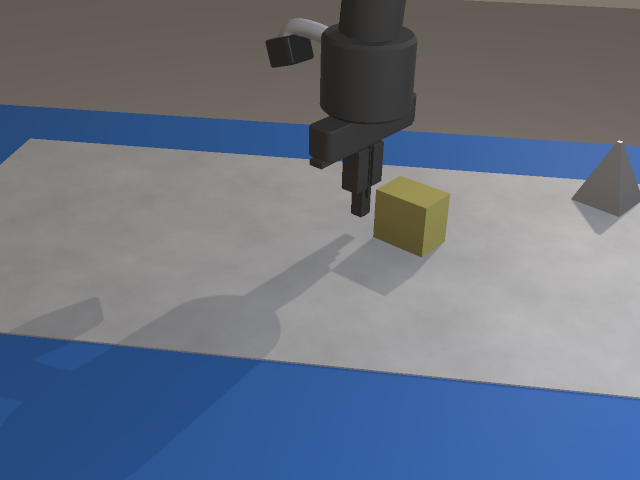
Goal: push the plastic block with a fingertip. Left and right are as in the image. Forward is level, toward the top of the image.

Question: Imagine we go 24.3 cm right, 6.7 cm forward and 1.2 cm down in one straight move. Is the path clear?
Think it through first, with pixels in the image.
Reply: Path of the gripper's tip: (360, 213) to (611, 195)
Height above the table: 1.5 cm to 0.3 cm
After 1.8 cm, a finger hits the plastic block at (400, 175).
Answer: No
